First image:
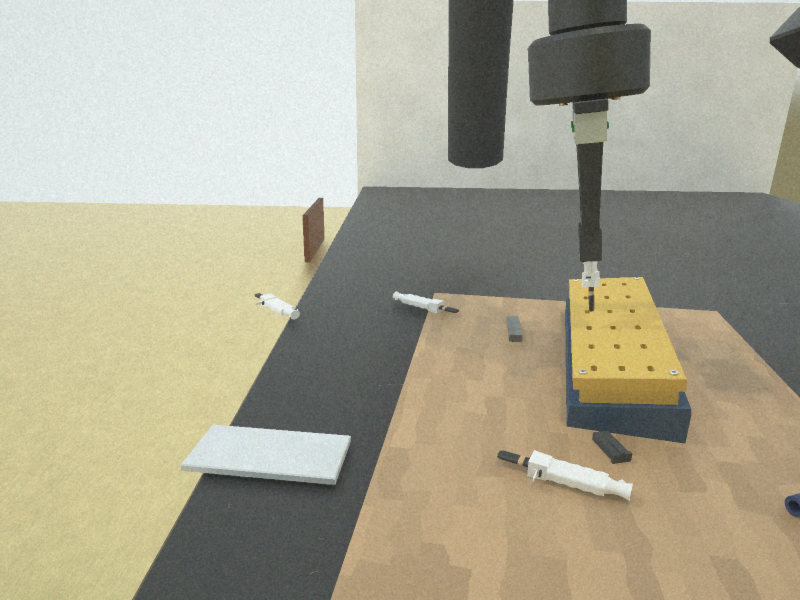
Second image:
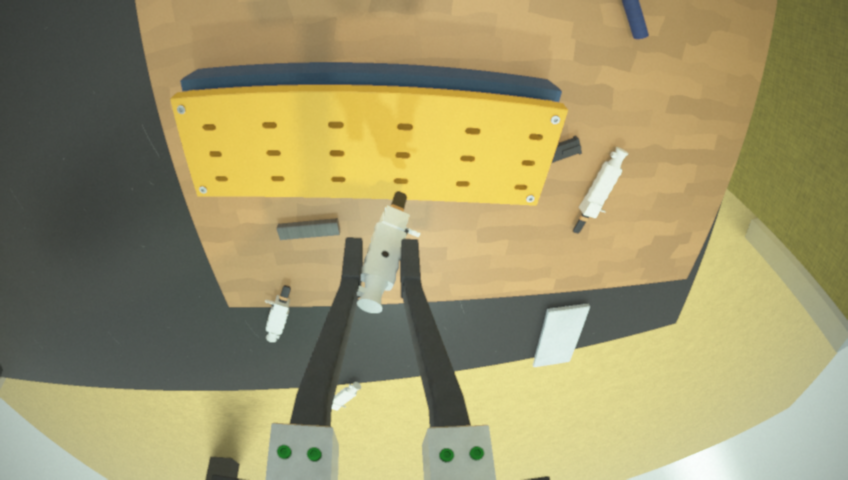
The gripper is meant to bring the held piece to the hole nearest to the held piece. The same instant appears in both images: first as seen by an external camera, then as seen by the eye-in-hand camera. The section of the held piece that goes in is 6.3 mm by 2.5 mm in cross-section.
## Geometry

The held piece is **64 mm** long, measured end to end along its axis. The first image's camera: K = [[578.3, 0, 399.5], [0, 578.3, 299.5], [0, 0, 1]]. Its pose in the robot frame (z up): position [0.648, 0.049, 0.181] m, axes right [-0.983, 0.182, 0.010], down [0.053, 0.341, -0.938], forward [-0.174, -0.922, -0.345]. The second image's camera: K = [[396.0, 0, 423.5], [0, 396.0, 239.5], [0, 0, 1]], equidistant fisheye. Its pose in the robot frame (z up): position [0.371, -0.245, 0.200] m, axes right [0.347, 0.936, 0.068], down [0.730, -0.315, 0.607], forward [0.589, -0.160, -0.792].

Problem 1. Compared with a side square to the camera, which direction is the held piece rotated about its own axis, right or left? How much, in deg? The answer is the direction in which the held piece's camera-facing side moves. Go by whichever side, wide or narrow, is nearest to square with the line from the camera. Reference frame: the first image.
Can't tell exactly from this view: probably between 47° left and 0°. A closer look or another angle would help.
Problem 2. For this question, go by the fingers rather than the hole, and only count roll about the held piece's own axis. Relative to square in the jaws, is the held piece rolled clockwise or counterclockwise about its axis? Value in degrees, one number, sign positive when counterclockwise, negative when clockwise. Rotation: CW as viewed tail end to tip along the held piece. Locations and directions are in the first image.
-18
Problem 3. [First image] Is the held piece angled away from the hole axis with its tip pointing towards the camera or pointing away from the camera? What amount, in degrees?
11° towards
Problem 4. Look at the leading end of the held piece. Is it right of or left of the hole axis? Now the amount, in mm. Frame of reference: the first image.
1.7 mm right
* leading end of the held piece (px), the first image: x=591, y=311
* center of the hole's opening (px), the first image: x=589, y=327
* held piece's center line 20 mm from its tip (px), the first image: x=591, y=281
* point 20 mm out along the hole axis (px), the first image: x=588, y=299
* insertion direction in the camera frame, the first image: [0.12, 0.94, 0.31]
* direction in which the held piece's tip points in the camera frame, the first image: [0.07, 0.99, 0.13]
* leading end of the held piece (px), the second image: x=401, y=193
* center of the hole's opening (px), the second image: x=400, y=181
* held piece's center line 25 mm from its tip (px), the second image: x=390, y=230
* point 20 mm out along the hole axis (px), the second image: x=401, y=207
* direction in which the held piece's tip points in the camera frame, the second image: [0.13, -0.69, 0.71]
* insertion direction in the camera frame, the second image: [-0.06, -0.70, 0.71]
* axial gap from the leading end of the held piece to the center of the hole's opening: 11.8 mm
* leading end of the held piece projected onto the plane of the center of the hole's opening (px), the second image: x=401, y=178
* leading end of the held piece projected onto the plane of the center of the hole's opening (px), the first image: x=591, y=327
